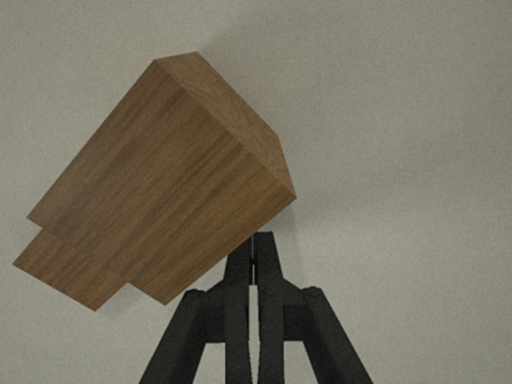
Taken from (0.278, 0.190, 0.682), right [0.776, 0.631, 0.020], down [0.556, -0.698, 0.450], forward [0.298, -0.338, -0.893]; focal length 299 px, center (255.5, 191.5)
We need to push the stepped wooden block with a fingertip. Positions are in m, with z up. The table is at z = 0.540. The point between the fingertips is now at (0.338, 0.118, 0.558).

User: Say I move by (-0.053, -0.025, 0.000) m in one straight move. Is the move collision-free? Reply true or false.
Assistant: false
